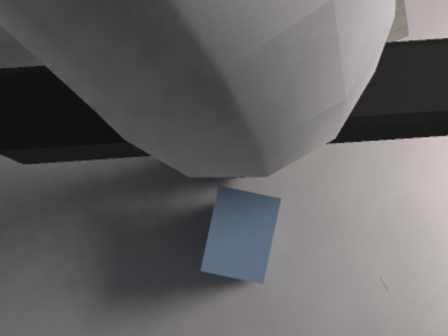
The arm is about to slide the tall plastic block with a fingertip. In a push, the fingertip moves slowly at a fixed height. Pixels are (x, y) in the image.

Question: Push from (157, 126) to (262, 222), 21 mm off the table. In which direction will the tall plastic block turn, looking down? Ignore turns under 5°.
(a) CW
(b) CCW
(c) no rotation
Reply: a
